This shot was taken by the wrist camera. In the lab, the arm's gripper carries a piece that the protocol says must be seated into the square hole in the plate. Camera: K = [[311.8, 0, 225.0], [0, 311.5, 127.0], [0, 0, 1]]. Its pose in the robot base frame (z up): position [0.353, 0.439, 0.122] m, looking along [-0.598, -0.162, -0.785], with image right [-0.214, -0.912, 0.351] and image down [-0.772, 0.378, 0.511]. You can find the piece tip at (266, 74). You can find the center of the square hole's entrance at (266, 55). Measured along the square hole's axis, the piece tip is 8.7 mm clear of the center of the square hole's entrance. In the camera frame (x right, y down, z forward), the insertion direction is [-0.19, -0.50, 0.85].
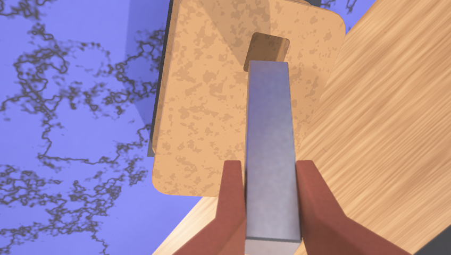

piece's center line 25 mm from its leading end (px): (267, 130)
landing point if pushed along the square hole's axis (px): (259, 66)
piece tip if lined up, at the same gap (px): (274, 63)
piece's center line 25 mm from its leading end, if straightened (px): (293, 105)

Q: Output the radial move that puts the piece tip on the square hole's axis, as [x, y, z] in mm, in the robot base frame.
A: [3.3, -3.3, 0.2]

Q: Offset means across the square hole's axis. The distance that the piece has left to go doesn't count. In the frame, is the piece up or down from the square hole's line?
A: It's down from the line in the frame.

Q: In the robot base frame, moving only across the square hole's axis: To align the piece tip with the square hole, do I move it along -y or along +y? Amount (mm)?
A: 3 mm -y

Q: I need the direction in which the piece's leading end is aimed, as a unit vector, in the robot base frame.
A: [0.24, -0.46, -0.85]

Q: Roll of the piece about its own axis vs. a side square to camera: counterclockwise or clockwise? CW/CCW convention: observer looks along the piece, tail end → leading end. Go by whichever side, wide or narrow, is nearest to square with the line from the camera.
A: clockwise

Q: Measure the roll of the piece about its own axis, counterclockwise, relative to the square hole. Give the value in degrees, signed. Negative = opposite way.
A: 15

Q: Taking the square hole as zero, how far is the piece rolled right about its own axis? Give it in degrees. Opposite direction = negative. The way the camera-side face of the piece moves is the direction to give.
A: -15

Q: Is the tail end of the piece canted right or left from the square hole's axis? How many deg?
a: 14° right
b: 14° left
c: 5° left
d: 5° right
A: b

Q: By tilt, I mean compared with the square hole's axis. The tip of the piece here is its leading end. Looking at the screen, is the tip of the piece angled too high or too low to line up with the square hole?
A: Too high

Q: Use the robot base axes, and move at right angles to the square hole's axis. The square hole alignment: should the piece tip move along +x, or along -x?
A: +x
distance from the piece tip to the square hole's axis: 5 mm
